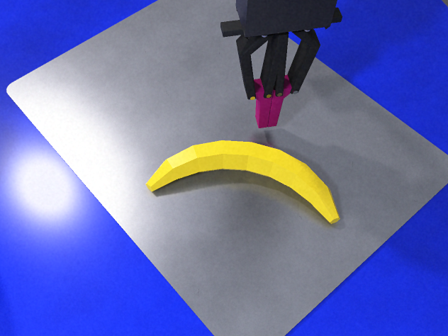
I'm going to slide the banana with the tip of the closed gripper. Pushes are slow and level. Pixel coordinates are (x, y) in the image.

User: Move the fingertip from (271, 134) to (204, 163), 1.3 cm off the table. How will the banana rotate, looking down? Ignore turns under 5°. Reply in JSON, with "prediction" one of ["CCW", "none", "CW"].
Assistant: {"prediction": "CCW"}
